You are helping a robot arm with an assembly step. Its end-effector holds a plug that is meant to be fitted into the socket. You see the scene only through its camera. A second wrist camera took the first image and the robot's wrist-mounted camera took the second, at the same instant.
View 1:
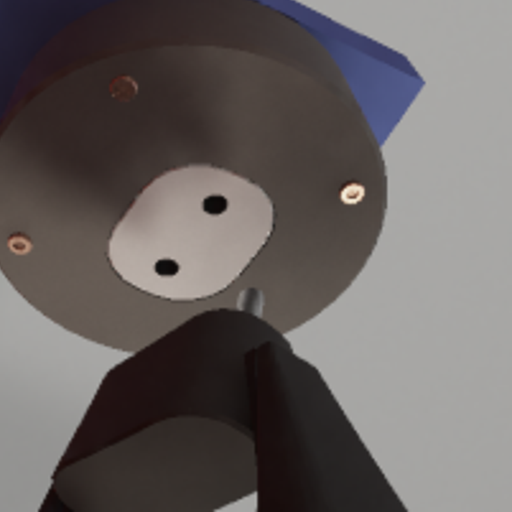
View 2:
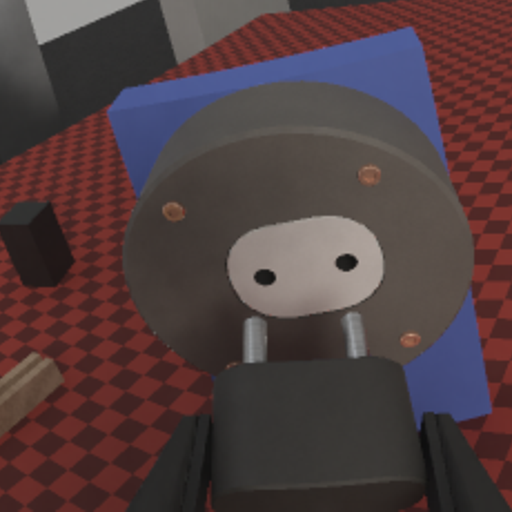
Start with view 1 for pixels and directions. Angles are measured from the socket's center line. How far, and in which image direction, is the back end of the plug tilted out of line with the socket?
12° to the left
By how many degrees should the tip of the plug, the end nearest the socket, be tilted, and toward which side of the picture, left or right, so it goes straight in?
12° to the left
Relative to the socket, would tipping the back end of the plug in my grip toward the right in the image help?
Yes
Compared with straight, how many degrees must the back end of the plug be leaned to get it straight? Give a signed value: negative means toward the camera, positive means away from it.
+7°
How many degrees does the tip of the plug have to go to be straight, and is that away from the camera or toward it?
7°, toward the camera
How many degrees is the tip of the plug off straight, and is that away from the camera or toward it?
7°, away from the camera
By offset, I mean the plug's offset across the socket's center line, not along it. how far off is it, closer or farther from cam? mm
farther, 3.1 mm
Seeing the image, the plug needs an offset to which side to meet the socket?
The left
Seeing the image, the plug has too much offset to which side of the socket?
The right
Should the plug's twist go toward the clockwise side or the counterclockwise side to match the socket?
counterclockwise
